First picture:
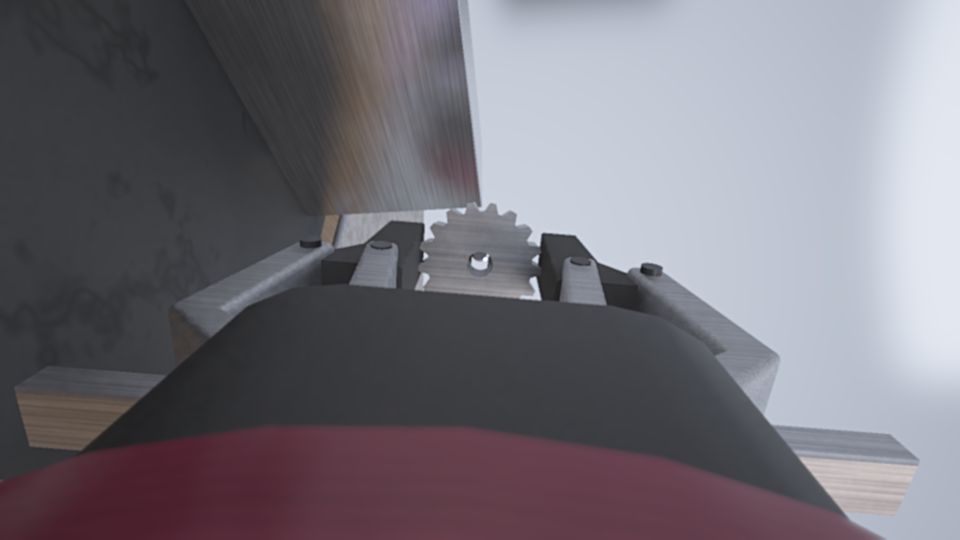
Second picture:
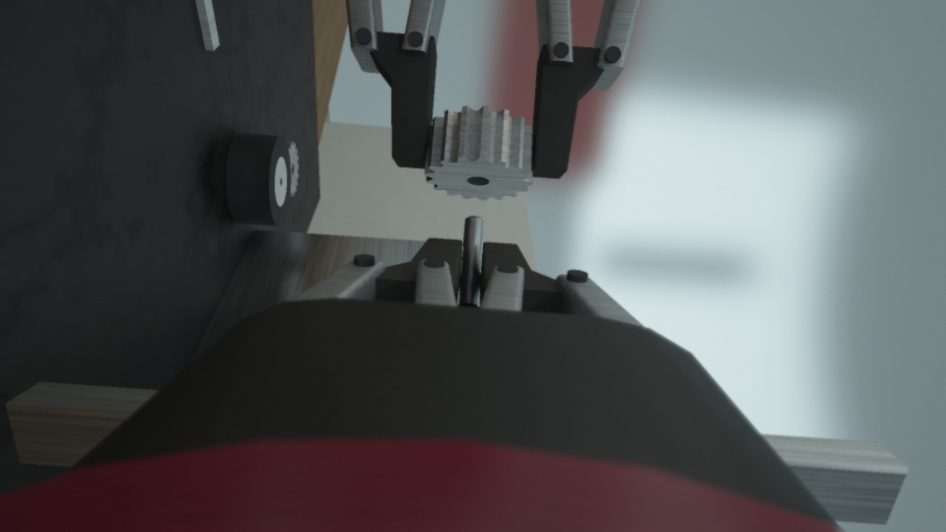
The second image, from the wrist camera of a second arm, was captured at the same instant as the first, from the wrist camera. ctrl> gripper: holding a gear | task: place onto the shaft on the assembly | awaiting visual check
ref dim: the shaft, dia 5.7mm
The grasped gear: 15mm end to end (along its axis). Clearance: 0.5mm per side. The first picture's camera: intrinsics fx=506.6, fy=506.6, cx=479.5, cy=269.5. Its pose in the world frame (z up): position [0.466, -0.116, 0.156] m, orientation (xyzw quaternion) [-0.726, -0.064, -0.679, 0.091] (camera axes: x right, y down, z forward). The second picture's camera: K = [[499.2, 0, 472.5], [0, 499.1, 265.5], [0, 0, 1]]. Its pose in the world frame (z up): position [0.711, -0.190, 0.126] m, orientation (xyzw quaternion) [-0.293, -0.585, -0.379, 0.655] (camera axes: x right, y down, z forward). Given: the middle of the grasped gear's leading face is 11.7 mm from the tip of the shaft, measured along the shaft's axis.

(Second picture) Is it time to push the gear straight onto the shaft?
Yes. It's lined up and straight, so slide it straight on.
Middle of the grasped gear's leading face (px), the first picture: [480, 257]
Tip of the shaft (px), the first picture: [480, 253]
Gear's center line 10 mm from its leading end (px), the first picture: [480, 262]
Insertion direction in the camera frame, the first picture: [0.01, -0.13, 0.99]
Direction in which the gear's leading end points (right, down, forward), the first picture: [0.01, -0.14, 0.99]
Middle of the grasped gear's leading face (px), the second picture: [478, 181]
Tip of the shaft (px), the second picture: [474, 218]
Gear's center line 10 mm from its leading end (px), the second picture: [480, 150]
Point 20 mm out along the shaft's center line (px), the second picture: [479, 155]
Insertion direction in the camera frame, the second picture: [-0.07, 0.97, -0.23]
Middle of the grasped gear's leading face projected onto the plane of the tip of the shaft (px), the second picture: [475, 218]
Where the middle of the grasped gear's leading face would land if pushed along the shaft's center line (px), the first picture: [480, 253]
